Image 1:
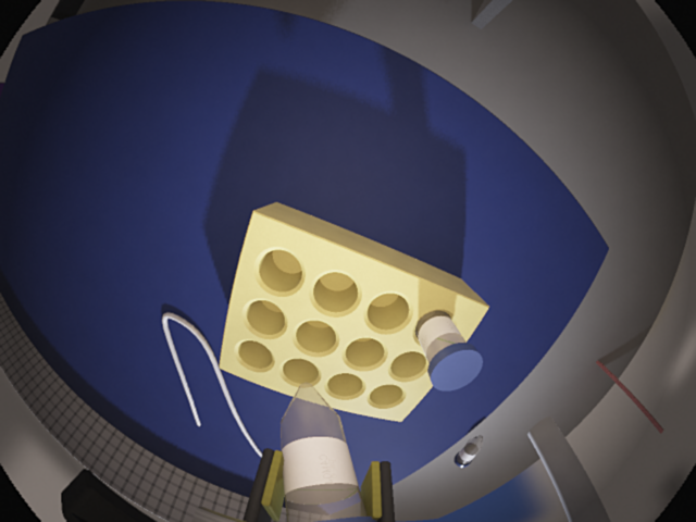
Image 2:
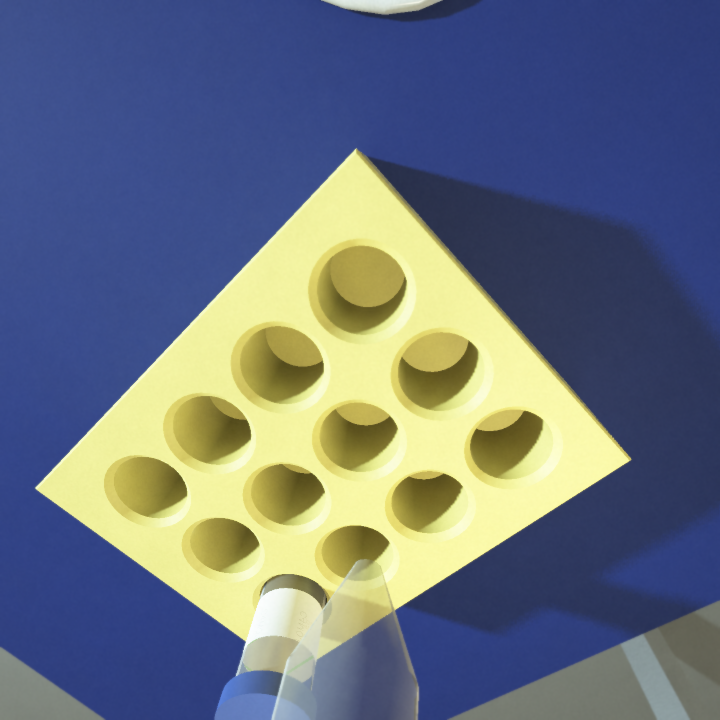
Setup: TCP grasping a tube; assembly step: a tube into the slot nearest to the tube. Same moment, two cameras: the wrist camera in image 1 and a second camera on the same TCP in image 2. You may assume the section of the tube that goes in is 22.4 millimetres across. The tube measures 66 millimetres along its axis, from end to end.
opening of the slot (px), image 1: (315, 339)
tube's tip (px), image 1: (305, 386)
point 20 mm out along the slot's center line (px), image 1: (311, 361)
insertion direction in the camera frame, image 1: [-0.01, -0.32, 0.95]
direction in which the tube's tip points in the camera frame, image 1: [-0.21, -0.32, 0.92]
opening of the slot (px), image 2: (359, 442)
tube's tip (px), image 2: (368, 567)
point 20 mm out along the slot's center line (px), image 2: (353, 486)
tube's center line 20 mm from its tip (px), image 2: (351, 678)
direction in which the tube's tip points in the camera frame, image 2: [0.14, -0.51, 0.85]
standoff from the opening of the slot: 42 mm
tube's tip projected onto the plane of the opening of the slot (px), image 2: (375, 449)
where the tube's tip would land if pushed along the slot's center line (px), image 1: (315, 331)

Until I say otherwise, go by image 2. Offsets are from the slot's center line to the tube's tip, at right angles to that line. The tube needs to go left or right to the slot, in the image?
Left

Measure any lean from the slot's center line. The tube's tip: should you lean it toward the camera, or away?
away

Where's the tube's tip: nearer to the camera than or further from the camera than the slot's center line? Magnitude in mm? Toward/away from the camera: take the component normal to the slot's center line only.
further, 2 mm

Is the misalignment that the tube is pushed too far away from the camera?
Yes

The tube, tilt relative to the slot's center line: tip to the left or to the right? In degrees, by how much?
right, 4°

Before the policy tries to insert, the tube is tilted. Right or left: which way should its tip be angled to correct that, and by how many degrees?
Left, 4 degrees
